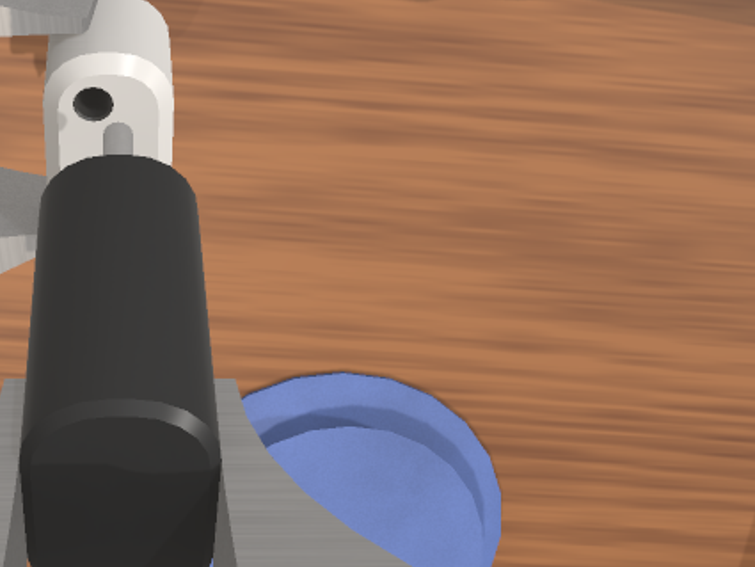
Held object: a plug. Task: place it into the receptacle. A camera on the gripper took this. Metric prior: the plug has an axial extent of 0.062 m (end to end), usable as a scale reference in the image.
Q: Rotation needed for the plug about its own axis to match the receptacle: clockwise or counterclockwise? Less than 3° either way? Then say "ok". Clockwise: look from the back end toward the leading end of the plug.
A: ok
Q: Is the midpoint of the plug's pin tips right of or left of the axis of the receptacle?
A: right
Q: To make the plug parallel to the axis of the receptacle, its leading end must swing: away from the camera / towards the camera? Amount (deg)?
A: 0°
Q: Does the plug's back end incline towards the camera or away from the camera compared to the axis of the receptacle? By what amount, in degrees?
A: 0°
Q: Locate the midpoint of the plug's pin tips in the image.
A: (118,184)
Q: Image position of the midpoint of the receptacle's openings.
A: (94,155)
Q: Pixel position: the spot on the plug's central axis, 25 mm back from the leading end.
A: (118,295)
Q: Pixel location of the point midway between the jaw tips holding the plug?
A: (120,416)
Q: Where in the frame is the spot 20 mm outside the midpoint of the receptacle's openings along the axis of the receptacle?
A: (91,236)
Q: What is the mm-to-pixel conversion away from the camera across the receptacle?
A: 5.2
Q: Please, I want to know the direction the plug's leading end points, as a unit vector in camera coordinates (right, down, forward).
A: [-0.01, -0.63, 0.77]
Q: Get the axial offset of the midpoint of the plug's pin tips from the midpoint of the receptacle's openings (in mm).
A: 6.9
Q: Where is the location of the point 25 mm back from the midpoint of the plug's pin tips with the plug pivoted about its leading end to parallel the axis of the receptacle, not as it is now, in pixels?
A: (118,295)
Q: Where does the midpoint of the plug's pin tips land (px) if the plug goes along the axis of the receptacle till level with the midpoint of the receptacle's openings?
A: (118,157)
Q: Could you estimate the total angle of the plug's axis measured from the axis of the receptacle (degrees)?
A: 0
